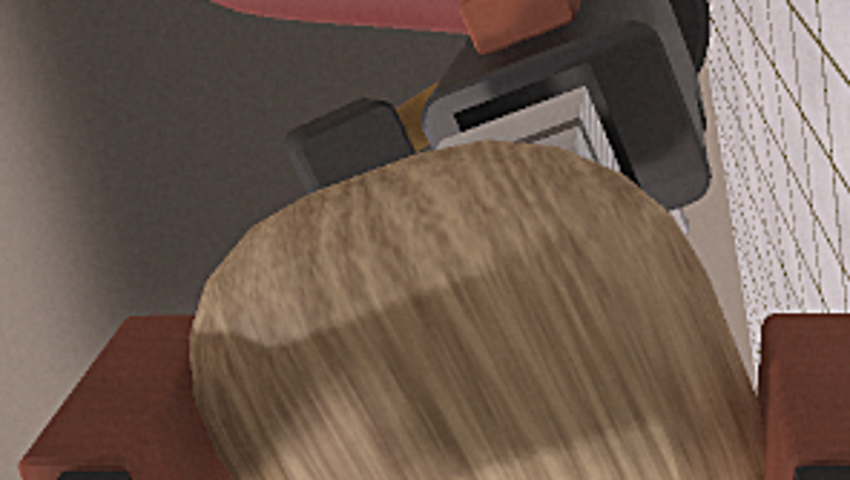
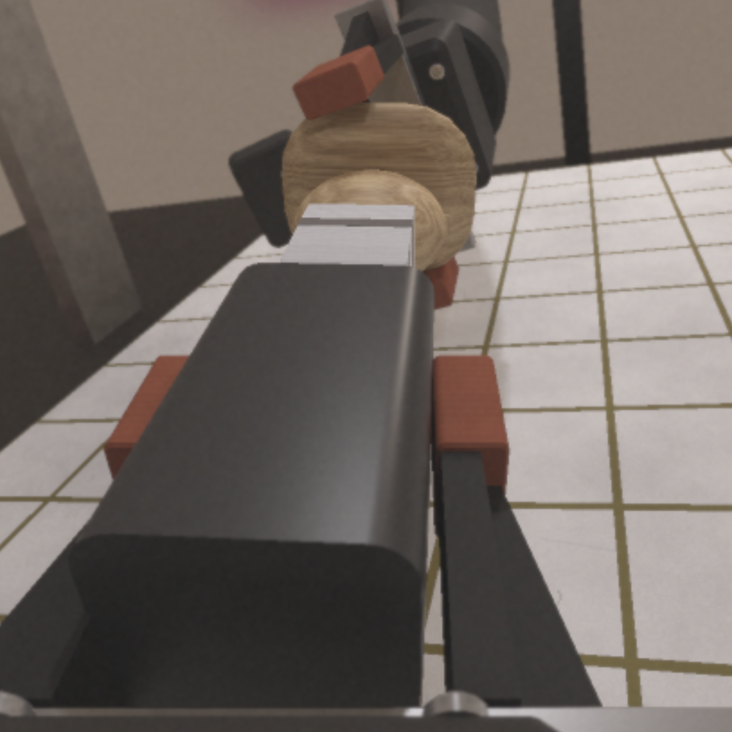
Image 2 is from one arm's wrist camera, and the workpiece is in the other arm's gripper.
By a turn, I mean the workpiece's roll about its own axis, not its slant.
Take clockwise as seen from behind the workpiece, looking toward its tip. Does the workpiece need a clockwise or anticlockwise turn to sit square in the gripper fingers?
clockwise
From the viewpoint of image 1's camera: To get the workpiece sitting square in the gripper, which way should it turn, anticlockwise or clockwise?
clockwise
